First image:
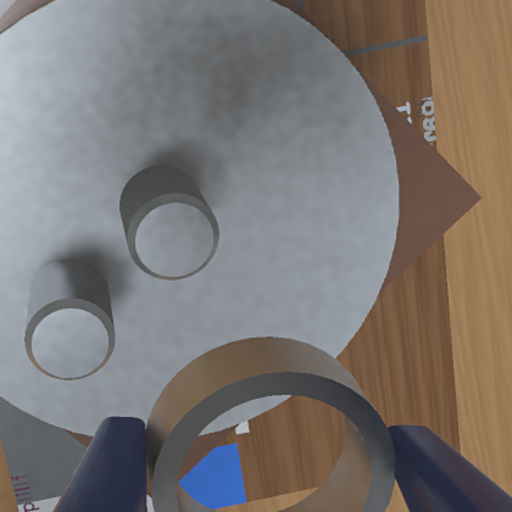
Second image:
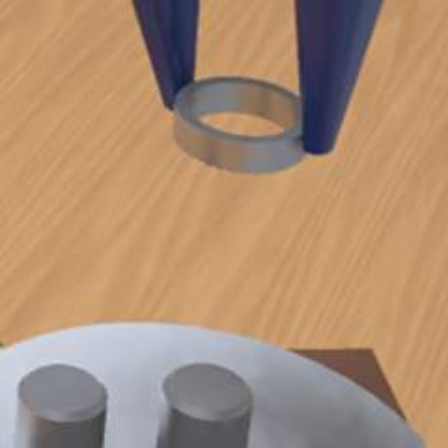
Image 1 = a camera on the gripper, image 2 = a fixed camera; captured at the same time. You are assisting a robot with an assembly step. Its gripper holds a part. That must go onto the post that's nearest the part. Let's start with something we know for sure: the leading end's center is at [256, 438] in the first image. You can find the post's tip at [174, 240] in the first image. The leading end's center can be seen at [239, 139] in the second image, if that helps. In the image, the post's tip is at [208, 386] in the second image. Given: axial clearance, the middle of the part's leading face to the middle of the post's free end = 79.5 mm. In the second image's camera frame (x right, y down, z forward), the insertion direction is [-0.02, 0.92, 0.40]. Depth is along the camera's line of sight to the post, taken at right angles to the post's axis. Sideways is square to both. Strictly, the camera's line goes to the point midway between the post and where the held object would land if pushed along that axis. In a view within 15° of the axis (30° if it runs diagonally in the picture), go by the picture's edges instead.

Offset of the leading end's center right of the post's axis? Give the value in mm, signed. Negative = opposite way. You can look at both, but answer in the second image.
+0.5
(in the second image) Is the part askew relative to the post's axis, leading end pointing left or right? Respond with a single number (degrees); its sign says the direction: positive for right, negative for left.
0
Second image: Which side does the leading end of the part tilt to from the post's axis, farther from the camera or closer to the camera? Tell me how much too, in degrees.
0 deg
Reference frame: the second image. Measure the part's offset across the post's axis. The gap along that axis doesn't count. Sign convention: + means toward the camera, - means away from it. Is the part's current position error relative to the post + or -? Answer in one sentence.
The error is -.
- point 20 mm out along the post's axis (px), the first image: [187, 273]
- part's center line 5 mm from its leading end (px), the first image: [266, 461]
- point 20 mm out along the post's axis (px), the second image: [215, 327]
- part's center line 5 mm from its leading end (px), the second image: [241, 122]
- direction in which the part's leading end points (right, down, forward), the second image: [-0.02, 0.92, 0.40]
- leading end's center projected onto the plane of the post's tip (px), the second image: [210, 384]
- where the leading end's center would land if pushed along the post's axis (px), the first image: [174, 237]
